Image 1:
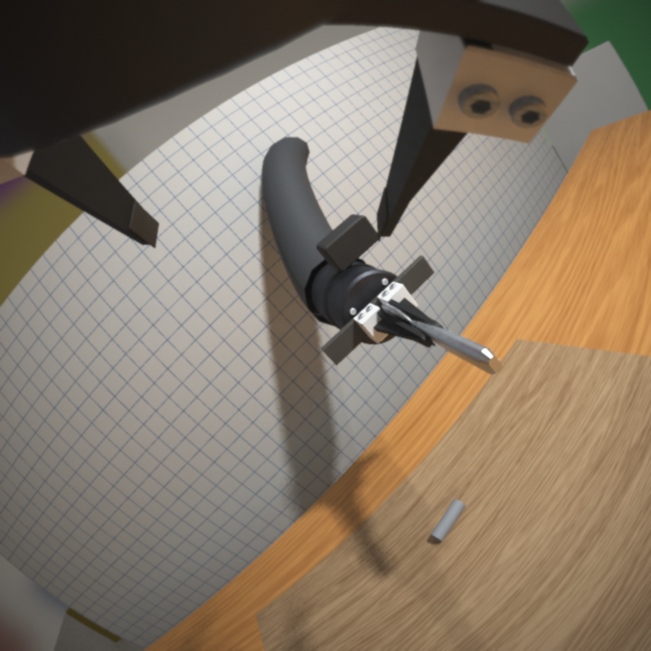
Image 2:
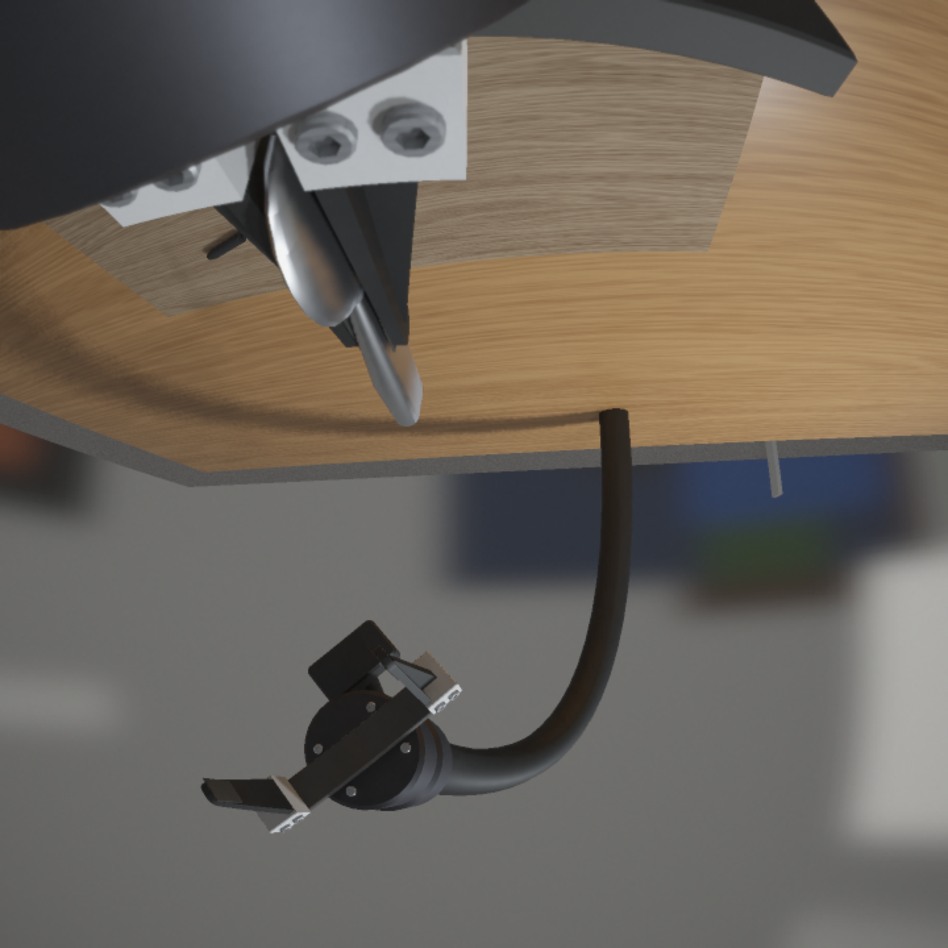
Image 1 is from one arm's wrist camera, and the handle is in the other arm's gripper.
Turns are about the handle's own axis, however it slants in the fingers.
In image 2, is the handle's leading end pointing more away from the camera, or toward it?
away
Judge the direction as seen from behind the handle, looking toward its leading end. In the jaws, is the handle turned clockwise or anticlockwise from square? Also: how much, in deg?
8 deg clockwise
